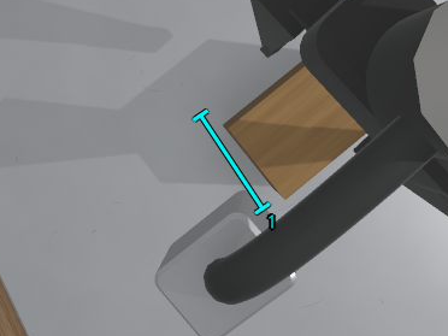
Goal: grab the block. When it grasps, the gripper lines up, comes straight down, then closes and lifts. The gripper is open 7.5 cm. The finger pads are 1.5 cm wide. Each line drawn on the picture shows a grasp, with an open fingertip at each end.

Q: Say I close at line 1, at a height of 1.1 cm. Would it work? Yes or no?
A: No
